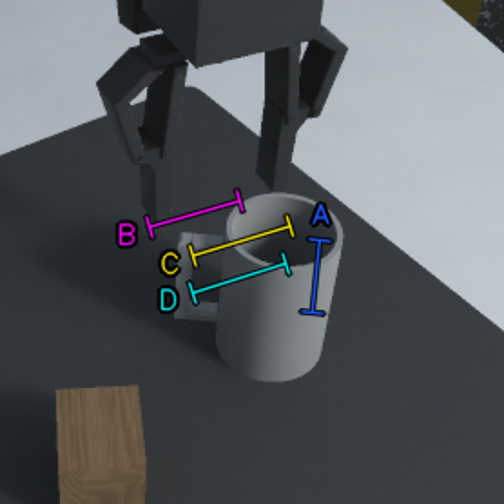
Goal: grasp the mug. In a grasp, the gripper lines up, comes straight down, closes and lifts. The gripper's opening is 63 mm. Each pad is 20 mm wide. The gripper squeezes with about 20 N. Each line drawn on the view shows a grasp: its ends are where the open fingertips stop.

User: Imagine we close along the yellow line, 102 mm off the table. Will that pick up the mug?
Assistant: No
